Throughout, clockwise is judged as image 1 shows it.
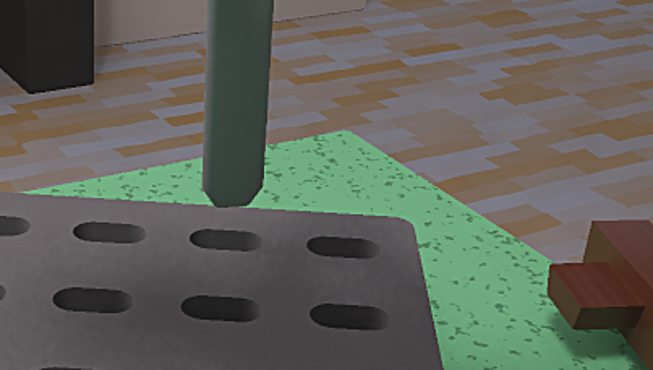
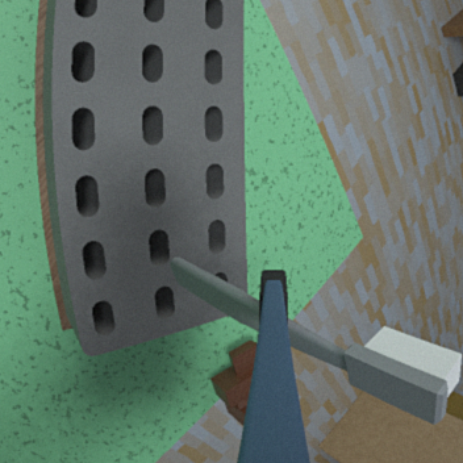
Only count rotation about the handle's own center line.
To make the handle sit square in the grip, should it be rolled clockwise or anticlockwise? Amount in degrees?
16° clockwise
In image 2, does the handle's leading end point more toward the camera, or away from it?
away
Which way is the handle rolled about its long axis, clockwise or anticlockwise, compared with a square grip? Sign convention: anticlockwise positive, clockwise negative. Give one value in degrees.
16
